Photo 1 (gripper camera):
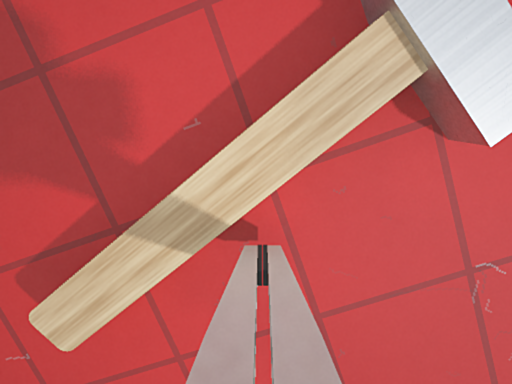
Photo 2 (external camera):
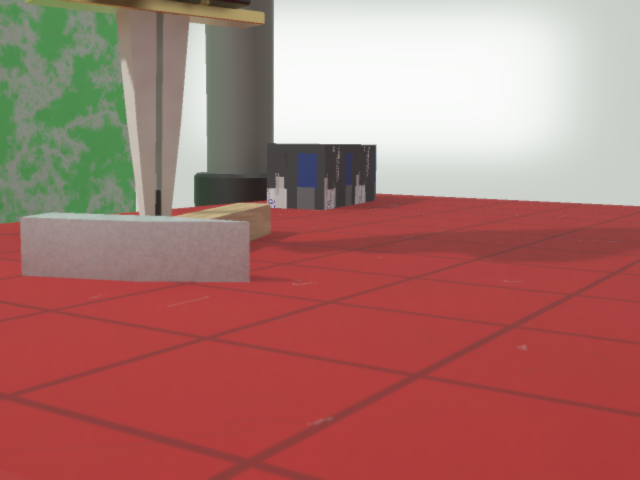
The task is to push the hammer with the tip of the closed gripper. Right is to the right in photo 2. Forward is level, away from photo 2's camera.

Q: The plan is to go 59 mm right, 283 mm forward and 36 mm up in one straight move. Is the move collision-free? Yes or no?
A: No
